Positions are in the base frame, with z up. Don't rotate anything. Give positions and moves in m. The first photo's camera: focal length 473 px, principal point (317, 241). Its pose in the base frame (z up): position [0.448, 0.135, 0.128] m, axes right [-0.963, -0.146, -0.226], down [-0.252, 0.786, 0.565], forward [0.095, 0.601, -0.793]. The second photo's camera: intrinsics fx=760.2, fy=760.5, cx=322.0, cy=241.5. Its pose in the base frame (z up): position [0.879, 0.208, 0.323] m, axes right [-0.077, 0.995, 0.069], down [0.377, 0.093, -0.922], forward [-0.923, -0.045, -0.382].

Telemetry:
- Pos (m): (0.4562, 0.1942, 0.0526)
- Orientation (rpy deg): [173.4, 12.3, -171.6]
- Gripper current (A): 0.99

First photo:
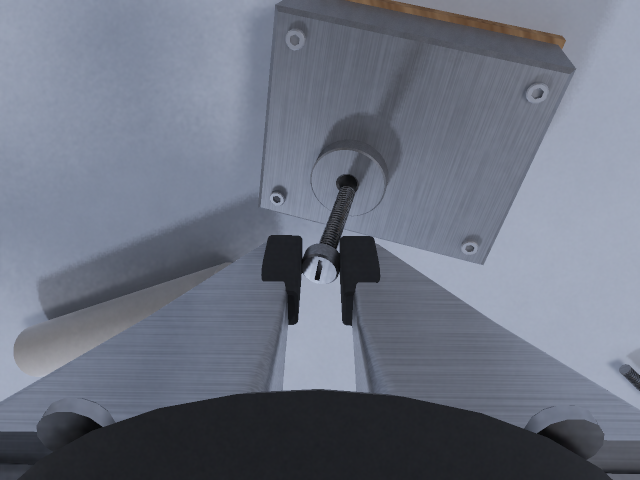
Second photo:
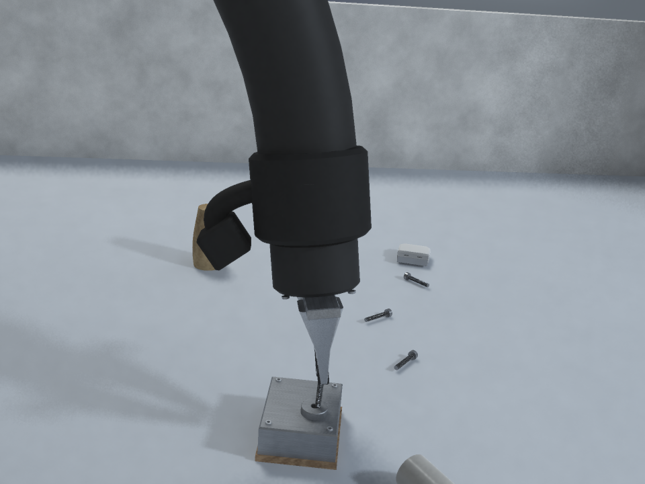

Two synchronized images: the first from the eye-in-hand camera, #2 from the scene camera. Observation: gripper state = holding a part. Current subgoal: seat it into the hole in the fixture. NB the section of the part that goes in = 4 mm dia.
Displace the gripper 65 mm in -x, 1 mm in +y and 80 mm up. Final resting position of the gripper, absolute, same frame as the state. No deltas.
(0.3912, 0.1952, 0.1326)

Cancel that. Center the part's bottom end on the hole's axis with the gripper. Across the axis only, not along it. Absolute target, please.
(0.4566, 0.1921, 0.0526)

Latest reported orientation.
[173.4, 12.3, -171.6]
